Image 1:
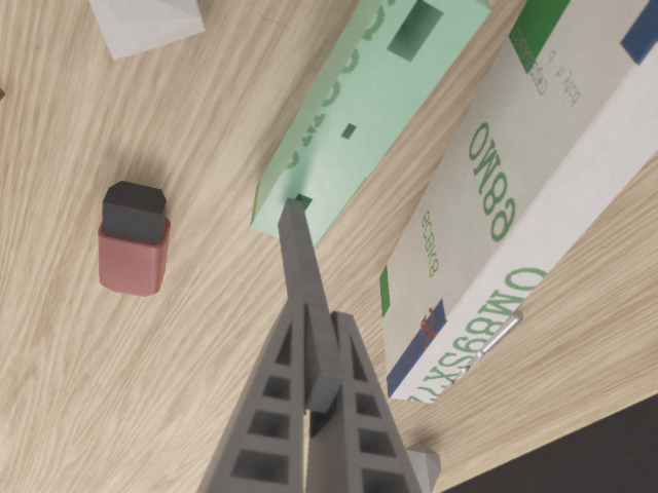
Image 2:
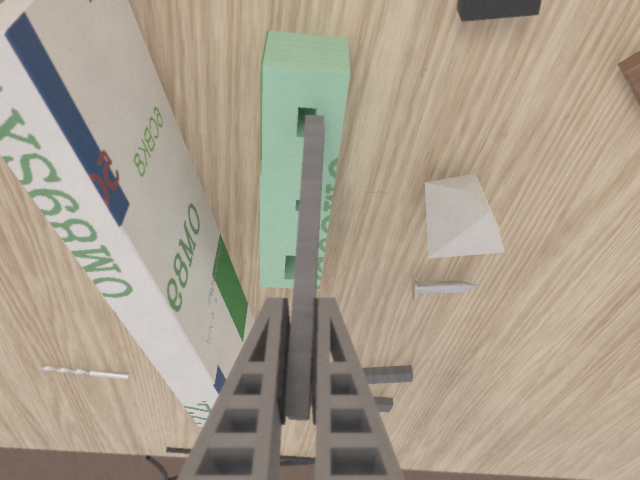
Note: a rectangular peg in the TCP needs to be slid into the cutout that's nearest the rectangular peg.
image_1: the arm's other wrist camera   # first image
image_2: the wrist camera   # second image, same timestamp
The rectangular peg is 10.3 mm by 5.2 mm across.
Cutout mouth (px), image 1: (299, 206)
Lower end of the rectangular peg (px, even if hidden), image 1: (289, 212)
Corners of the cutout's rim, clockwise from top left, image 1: (298, 193), (313, 199), (299, 219), (285, 213)
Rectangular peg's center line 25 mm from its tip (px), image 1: (297, 251)
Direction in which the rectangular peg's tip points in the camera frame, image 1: [-0.16, -0.49, 0.86]
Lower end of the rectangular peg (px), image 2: (315, 125)
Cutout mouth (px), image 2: (306, 123)
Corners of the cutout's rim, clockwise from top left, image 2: (298, 107), (316, 108), (314, 138), (296, 136)
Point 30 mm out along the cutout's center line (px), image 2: (303, 191)
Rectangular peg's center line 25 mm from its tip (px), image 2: (310, 201)
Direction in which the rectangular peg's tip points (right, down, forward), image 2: [0.04, -0.91, 0.41]
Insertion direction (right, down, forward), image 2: [0.00, -0.73, 0.69]
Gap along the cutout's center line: 3 mm
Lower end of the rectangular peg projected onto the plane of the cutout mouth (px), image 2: (315, 119)
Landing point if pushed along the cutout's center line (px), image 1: (290, 206)
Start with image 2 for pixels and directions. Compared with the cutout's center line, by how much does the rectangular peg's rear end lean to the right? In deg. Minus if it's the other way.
-1
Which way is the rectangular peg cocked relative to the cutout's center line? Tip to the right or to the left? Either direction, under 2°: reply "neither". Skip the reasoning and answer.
neither
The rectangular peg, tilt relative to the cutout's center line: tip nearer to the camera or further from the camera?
Nearer
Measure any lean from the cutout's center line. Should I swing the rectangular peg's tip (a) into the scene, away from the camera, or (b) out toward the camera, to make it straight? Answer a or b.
a
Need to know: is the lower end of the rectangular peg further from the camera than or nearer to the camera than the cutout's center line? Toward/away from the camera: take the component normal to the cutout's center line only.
Nearer
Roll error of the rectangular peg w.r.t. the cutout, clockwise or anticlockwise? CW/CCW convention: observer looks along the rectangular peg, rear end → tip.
Anticlockwise
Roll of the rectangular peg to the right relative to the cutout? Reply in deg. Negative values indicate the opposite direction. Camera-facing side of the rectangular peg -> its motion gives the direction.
-6
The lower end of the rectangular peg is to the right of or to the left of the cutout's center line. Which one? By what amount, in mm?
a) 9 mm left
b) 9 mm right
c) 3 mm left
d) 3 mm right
d
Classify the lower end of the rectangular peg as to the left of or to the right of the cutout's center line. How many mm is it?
3 mm right
